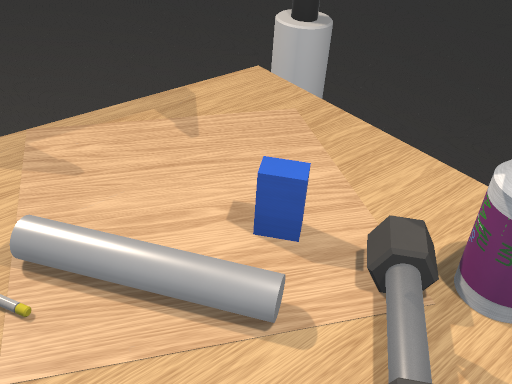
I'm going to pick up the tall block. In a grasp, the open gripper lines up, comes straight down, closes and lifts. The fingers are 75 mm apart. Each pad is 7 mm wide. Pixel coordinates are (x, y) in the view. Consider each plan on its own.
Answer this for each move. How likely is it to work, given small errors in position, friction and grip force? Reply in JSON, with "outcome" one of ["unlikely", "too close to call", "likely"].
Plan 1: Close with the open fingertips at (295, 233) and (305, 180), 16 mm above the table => {"outcome": "too close to call"}
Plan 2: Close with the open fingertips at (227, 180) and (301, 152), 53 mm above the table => {"outcome": "unlikely"}
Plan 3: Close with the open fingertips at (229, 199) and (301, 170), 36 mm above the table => {"outcome": "unlikely"}
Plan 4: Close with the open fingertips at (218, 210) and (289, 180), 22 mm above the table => {"outcome": "unlikely"}
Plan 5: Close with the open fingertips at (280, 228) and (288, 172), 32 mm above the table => {"outcome": "likely"}
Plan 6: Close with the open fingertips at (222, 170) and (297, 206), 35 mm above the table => {"outcome": "unlikely"}
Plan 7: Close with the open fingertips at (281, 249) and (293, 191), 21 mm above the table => {"outcome": "likely"}
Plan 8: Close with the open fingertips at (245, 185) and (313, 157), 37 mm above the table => {"outcome": "unlikely"}
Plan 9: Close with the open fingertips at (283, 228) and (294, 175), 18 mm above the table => {"outcome": "likely"}
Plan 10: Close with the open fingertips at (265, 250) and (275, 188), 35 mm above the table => {"outcome": "unlikely"}
